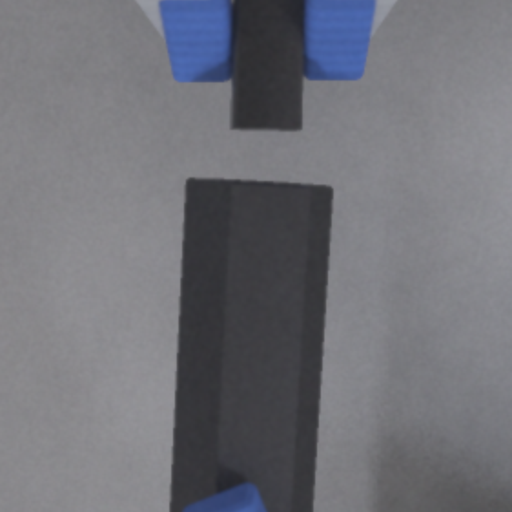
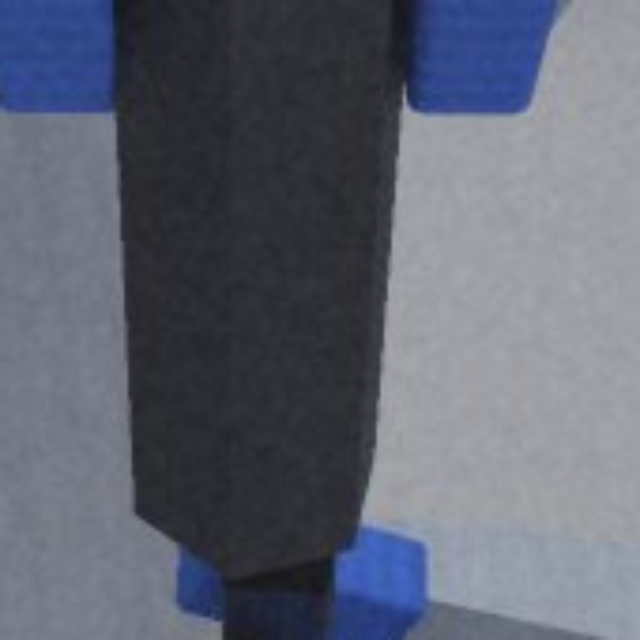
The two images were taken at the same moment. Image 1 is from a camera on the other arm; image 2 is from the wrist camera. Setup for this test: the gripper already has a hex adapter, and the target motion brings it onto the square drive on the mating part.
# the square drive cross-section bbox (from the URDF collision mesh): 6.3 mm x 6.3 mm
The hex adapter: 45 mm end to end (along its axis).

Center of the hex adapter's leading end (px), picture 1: (260, 181)
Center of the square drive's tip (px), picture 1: (265, 129)
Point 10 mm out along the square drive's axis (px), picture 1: (263, 236)
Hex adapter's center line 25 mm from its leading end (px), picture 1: (246, 437)
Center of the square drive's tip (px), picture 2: (280, 548)
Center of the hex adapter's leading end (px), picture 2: (255, 489)
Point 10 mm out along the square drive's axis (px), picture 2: (282, 433)
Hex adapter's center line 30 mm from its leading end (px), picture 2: (263, 49)
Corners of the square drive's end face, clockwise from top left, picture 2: (232, 502), (338, 511), (329, 595), (220, 586)
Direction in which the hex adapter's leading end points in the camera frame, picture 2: [0.00, 0.67, 0.75]
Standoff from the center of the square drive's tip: 4.9 mm
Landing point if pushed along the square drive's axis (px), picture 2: (255, 543)
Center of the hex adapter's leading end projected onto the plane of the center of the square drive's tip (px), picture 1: (261, 130)
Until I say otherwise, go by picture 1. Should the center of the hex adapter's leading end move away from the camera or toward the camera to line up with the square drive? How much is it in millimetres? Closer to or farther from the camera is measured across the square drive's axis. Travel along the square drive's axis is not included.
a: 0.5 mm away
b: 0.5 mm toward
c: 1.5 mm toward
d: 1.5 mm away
c
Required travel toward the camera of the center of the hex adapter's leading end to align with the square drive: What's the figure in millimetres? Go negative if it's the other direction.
1.5
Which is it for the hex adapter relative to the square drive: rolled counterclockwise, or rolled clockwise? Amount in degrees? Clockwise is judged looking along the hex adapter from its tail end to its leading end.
Counterclockwise, 24.6°
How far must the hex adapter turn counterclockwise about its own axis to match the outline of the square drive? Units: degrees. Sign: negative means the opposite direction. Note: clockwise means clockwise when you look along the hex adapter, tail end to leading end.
-24.6
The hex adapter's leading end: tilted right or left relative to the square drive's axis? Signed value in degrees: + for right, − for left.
2.1
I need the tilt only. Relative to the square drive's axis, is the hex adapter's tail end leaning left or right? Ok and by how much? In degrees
Left, 2.1°
